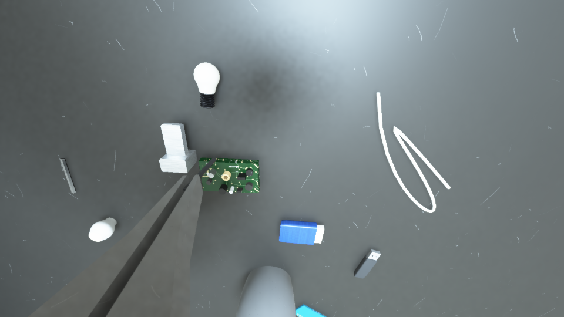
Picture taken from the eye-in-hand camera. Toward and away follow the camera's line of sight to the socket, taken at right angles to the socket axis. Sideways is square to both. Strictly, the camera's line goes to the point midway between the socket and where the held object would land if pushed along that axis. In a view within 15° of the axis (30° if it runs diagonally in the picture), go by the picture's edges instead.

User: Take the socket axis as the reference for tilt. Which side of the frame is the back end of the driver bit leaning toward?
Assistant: Left
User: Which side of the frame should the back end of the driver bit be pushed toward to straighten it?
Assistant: Right
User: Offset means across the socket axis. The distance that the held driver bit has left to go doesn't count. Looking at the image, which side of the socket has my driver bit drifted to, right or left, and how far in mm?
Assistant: Left, 16 mm
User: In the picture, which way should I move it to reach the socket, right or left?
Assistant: right
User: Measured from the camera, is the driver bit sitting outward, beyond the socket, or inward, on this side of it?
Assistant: Inward
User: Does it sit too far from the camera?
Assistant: No.
